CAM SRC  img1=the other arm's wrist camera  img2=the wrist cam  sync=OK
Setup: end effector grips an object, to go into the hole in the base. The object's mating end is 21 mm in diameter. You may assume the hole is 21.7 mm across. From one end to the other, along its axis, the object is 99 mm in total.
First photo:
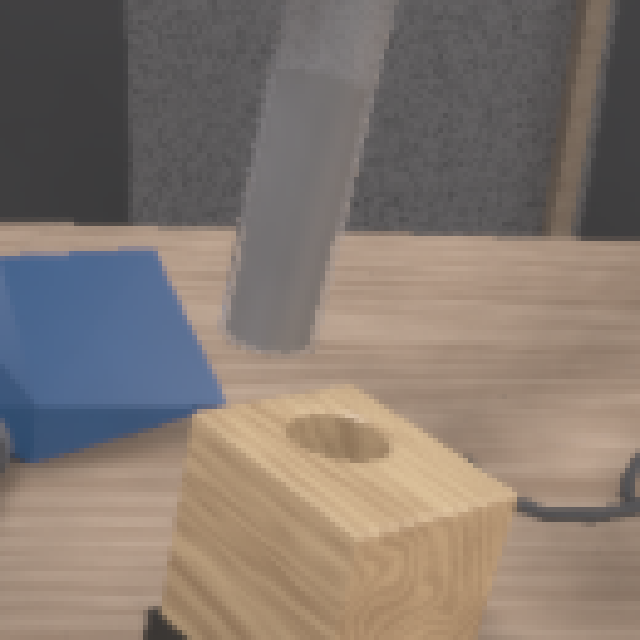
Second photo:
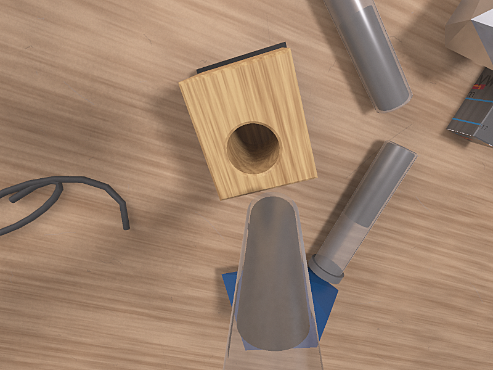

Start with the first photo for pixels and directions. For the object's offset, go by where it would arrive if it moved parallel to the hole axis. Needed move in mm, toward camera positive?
16.9 mm

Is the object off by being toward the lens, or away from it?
Away from the lens, 16.9 mm.

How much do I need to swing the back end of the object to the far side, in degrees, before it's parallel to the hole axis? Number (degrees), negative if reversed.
-1

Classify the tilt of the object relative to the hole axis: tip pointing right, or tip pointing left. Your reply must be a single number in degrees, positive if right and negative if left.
-1

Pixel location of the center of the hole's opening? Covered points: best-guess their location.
[338, 433]

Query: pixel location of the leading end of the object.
[266, 340]

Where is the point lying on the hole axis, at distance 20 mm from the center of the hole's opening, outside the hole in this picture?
[358, 344]

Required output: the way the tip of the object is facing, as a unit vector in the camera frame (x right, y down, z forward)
[-0.22, 0.87, 0.45]

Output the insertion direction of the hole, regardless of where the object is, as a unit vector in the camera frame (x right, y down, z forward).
[-0.20, 0.86, 0.46]

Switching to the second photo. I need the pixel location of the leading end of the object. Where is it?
[272, 214]

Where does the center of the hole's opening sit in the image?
[252, 150]

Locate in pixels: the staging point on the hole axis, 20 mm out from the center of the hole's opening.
[251, 168]

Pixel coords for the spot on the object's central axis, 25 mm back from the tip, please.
[272, 251]

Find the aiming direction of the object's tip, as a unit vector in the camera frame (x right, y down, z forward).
[0.08, -0.41, 0.91]

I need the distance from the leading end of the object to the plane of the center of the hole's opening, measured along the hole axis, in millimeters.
9.9

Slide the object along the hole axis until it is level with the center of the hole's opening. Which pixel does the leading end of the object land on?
[272, 202]

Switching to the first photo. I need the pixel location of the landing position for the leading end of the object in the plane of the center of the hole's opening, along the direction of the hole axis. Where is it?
[258, 382]

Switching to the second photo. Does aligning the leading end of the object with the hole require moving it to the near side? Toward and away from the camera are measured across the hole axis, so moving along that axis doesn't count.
yes

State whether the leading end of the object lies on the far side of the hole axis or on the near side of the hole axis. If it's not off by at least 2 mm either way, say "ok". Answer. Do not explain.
far side
